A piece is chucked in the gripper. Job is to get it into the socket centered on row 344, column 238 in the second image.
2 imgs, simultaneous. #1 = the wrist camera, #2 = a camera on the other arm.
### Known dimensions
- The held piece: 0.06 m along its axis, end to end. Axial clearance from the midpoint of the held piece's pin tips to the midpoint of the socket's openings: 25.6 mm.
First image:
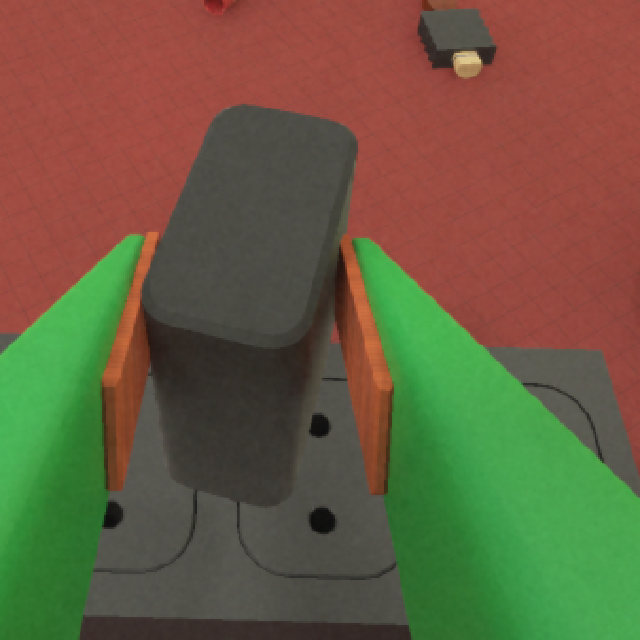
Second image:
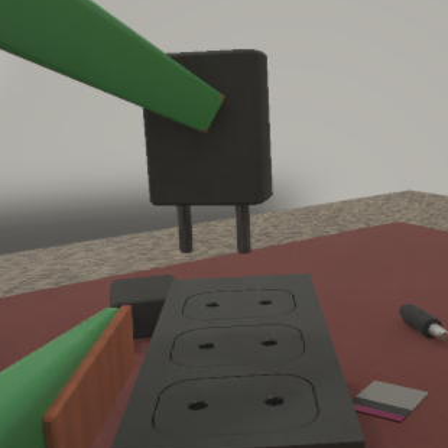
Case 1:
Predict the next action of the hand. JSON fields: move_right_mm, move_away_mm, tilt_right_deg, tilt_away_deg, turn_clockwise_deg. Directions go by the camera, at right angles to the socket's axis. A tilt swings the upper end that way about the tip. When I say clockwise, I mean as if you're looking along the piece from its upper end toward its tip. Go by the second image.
{"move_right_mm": 5.4, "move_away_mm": -14.3, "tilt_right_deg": 0, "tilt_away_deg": -2, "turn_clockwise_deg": -15}
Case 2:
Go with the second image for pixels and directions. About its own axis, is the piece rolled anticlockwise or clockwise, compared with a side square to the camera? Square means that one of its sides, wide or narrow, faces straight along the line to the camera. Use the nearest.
clockwise
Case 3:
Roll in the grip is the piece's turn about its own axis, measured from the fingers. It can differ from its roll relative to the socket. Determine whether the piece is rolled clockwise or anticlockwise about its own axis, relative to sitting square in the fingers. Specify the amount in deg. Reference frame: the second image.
clockwise, 14.9 degrees
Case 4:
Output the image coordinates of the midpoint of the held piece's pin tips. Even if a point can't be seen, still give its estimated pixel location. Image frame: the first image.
[252, 436]
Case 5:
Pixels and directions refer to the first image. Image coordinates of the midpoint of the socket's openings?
[320, 470]
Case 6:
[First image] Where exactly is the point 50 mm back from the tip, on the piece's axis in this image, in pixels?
[256, 258]
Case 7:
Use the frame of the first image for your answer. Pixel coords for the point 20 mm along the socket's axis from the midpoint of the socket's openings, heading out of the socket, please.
[330, 421]
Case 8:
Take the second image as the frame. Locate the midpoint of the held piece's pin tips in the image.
[215, 252]
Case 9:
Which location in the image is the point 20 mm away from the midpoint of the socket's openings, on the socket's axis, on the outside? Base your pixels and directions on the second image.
[234, 280]
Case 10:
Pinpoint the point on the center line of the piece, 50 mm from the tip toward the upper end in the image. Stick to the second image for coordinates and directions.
[205, 89]
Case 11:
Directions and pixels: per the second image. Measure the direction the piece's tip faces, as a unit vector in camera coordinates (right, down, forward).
[0.04, 0.98, 0.20]
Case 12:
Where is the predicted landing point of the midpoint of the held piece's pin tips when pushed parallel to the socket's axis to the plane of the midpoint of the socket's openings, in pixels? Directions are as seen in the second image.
[219, 329]
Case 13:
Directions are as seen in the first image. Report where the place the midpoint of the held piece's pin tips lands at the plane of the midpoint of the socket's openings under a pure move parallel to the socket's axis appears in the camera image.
[247, 498]
